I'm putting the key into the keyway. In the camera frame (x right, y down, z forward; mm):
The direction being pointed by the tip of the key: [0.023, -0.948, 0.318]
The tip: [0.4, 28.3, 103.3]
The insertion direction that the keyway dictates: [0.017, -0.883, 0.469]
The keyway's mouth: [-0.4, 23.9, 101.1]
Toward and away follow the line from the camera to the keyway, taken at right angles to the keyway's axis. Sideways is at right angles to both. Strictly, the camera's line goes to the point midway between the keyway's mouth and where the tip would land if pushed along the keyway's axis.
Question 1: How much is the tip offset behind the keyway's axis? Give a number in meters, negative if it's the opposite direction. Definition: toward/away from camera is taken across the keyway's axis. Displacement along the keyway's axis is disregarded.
+0.0040
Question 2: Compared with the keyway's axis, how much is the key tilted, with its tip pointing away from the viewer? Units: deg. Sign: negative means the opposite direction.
-9
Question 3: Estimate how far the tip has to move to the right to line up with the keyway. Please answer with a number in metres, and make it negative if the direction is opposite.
-0.0008
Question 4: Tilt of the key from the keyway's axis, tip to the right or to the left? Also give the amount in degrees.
0 deg
